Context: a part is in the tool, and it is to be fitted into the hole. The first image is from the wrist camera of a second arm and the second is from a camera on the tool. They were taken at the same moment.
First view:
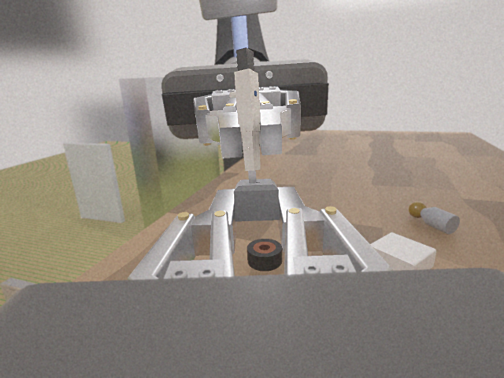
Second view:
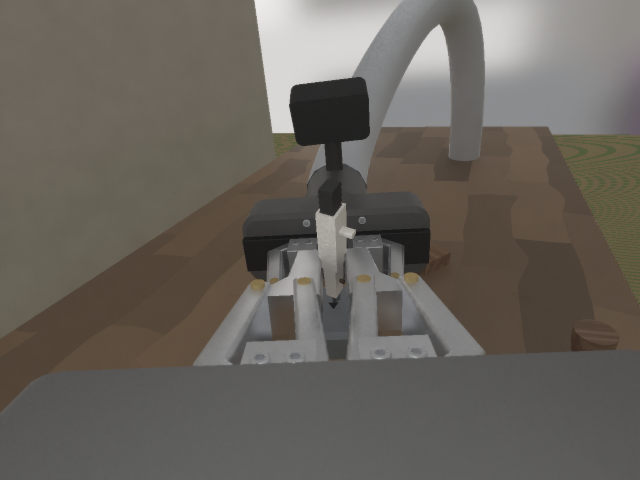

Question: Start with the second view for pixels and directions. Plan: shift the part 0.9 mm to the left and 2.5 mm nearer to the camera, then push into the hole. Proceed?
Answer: No. Swing the part's rear end 3° further from the camera, pivoting on its leading end. Roll it 26° anticlockwise, as seen from its rear end. Then make that move, and guide it straight in.
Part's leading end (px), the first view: (253, 182)
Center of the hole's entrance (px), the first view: (255, 182)
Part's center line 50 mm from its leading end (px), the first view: (246, 75)
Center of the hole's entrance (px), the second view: (333, 304)
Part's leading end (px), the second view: (335, 299)
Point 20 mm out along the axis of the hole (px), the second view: (330, 271)
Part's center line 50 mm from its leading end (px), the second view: (330, 211)
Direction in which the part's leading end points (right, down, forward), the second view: [0.06, 0.73, 0.68]
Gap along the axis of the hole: 0.2 mm
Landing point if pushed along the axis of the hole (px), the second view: (335, 300)
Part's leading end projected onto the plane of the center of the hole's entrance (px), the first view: (253, 183)
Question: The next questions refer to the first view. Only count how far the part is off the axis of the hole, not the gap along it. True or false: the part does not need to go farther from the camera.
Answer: False
